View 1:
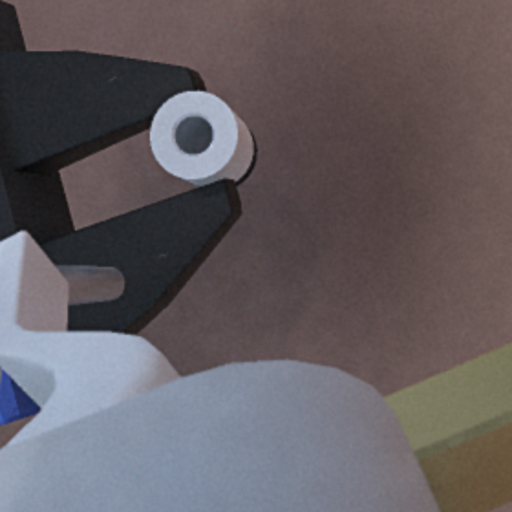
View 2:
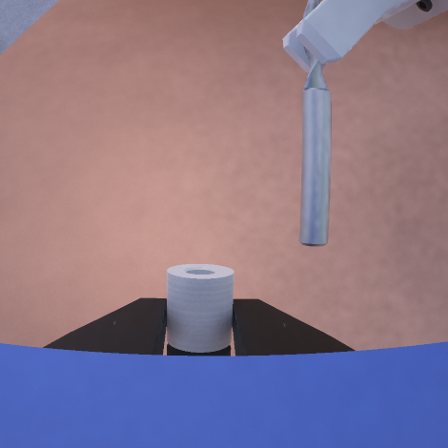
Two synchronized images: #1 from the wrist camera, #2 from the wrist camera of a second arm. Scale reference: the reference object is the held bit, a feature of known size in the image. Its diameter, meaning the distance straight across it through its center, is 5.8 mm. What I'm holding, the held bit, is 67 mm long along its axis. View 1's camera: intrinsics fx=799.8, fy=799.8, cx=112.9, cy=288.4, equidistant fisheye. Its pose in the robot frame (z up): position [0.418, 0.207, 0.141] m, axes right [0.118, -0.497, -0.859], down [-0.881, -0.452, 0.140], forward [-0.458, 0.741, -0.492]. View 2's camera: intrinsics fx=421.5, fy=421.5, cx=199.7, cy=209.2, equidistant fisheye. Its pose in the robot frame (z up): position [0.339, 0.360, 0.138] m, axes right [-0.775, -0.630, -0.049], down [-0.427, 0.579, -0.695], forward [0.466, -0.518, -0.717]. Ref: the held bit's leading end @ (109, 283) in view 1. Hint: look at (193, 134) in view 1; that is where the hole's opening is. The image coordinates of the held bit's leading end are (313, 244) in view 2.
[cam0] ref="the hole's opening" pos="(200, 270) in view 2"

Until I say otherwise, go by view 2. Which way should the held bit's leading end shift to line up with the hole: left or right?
Left

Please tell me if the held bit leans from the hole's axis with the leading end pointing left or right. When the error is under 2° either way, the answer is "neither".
neither

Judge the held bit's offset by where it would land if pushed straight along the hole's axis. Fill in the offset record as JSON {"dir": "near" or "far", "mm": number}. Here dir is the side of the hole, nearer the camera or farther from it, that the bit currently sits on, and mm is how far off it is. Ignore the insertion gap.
{"dir": "near", "mm": 16.5}

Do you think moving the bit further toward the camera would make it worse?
Yes
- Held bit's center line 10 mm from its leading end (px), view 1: (89, 284)
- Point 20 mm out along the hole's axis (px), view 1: (163, 114)
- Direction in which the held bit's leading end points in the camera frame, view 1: [0.32, -0.02, 0.95]
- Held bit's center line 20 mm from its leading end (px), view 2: (316, 142)
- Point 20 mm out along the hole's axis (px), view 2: (202, 187)
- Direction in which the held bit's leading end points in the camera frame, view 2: [-0.02, 1.00, 0.08]
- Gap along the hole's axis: 9.8 mm
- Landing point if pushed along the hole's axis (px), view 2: (310, 292)
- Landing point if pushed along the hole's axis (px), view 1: (127, 282)
